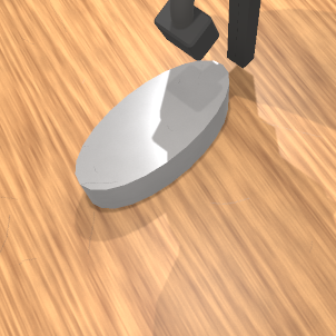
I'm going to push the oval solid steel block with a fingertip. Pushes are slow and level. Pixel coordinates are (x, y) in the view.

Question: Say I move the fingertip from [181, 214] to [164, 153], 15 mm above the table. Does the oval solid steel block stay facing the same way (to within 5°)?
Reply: Yes

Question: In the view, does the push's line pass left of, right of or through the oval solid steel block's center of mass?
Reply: Through it
